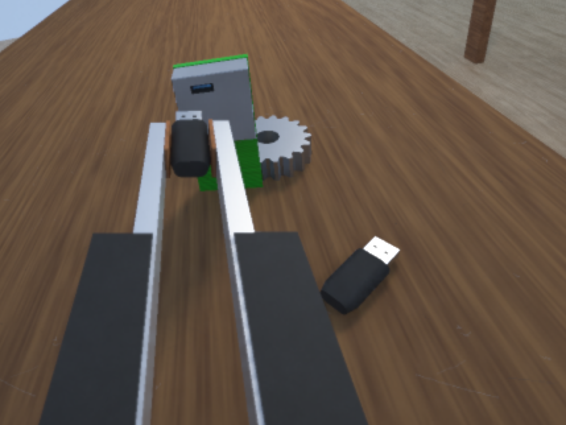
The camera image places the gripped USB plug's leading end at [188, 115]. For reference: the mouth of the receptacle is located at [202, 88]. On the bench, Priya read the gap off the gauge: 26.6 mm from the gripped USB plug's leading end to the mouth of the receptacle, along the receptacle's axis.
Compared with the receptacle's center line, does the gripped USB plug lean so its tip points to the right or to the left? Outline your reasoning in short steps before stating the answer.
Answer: Tip at [188, 115]
30 mm back along its center line: [190, 149]
If it were straight, that would be at [182, 151]
The difference has a component of 6.9 px to the right
At about 2.43 px/mm, that's 6.9 / 2.43 = 2.8 mm
Its rear end leans asin(2.8 / 30) = 5° that way, so its tip points to the left
Final answer: Left
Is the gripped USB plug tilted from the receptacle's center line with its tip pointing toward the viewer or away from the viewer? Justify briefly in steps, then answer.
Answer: If it were straight, the gripped USB plug would be seen about 31° from end-on
It's seen about 28° from end-on
Its rear end leans 31 - 28 = 3° toward the viewer, so its tip points away from the viewer
Final answer: Away
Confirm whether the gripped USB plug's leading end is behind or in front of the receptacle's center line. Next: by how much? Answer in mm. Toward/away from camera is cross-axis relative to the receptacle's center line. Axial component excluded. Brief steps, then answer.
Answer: Tip at [188, 115], receptacle at [202, 88]
Gap along the axis ≈ 26.6 mm
Pushed straight in, it lands at [192, 90]
Its miss has a component of 2.7 px away from the viewer
Scale that way ≈ 1.64 px/mm
Offset = 2.7 / 1.64 = 1.6 mm
Final answer: Behind, 1.6 mm
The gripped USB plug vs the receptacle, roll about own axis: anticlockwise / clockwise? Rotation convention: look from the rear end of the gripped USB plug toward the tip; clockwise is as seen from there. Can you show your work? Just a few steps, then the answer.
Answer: Across its tip, its midline runs from [176, 115] to [201, 114]
Matched to the receptacle, that would run from [176, 117] to [201, 112]
So it's rolled about 9° clockwise
Final answer: Clockwise
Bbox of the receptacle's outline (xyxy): [189, 83, 214, 94]
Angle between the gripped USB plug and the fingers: 0°
